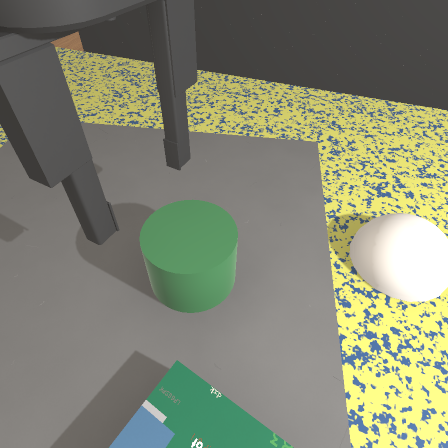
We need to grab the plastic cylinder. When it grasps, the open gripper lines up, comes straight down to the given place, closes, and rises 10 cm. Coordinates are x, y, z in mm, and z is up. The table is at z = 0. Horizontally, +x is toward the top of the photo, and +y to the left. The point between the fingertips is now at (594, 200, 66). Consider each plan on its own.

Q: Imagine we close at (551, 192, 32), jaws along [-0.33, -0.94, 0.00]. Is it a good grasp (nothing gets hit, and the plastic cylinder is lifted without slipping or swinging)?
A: No

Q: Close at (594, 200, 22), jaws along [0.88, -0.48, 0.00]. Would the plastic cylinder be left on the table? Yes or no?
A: Yes

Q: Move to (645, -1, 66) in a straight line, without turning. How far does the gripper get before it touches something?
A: All the way
